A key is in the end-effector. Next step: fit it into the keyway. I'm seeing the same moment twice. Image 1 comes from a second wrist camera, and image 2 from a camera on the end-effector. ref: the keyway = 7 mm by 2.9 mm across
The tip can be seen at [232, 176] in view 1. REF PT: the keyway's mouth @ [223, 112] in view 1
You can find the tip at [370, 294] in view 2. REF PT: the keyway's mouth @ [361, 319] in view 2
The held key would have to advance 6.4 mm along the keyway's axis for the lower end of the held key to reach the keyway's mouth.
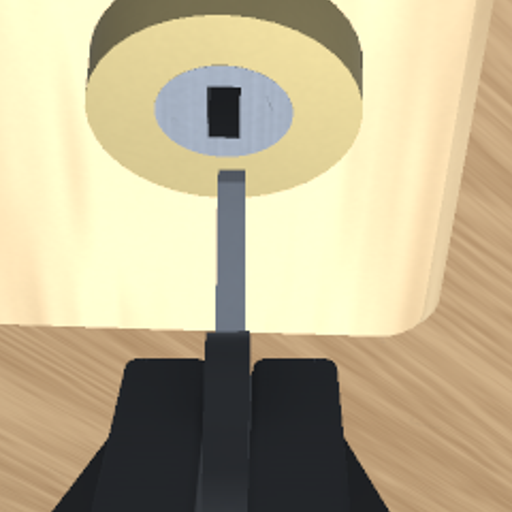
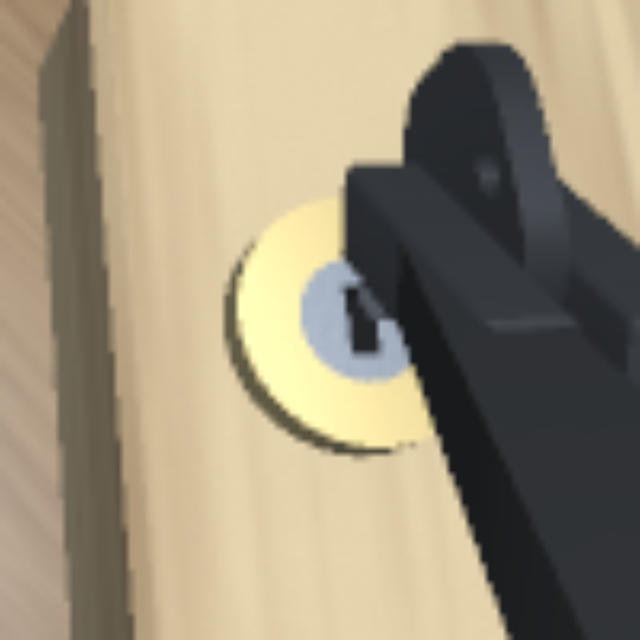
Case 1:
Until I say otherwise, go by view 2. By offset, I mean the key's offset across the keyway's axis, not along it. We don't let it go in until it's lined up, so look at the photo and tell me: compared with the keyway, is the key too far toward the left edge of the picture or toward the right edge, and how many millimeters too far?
Toward the left edge, 1 mm
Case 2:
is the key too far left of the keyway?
yes
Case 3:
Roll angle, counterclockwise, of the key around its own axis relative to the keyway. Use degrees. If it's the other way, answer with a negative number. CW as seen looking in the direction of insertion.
2
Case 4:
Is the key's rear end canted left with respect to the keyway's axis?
Yes
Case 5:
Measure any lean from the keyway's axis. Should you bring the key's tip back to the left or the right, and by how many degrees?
The left, 2°
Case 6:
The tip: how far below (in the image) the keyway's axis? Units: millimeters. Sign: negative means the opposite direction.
-1
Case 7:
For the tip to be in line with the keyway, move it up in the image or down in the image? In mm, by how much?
Down, 1 mm
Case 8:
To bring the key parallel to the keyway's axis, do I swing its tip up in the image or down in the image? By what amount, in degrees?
Up, 2 degrees
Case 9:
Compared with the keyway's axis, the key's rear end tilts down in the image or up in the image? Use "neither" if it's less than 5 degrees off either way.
neither
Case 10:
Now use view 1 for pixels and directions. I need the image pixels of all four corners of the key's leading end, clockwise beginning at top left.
[218, 169], [245, 169], [245, 182], [219, 183]
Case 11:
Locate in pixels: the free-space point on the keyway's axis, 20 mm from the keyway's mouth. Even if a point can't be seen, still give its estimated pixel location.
[214, 296]
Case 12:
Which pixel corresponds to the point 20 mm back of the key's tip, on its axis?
[230, 373]
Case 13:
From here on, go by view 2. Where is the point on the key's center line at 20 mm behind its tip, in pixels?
[435, 236]
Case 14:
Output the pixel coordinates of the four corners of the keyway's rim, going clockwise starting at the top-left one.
[342, 284], [371, 284], [381, 354], [351, 354]
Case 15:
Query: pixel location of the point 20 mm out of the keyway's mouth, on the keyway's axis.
[430, 273]
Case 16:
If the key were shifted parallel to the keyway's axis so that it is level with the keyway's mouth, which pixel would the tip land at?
[350, 308]
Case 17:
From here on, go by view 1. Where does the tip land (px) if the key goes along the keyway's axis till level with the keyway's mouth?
[234, 120]
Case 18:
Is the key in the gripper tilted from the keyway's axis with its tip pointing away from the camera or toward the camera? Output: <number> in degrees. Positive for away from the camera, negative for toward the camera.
-2
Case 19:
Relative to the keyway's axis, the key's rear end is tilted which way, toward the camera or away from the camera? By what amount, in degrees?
Away, 2 degrees
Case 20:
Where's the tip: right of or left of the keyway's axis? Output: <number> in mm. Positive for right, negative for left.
1
